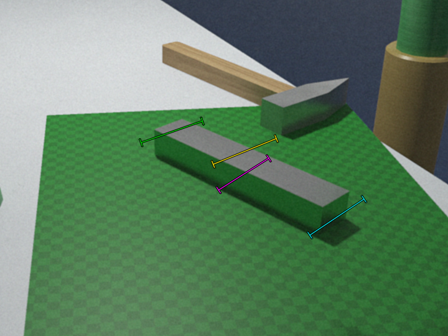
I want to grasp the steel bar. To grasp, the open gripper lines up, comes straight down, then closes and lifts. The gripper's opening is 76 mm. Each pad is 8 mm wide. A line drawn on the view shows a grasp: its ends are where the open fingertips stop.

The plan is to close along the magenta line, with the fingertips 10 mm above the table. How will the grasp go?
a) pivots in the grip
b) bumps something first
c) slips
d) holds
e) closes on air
d
